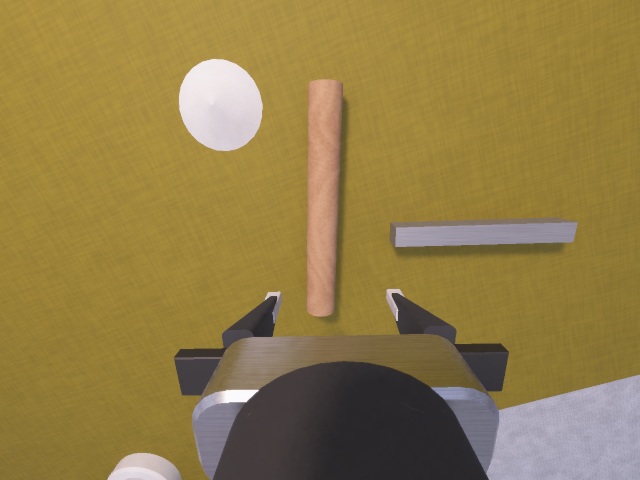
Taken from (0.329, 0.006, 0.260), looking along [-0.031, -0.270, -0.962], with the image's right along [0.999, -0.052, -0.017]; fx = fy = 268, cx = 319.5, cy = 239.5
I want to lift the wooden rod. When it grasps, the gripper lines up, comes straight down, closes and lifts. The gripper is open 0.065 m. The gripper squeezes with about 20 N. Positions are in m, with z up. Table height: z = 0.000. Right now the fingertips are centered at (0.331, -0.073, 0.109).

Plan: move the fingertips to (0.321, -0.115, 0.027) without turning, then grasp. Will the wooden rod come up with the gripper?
No

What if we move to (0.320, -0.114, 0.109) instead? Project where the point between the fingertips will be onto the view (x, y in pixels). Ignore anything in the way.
(319, 352)

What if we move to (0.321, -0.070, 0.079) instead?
(318, 273)

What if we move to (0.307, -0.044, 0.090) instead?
(294, 244)

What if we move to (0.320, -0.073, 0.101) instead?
(316, 290)
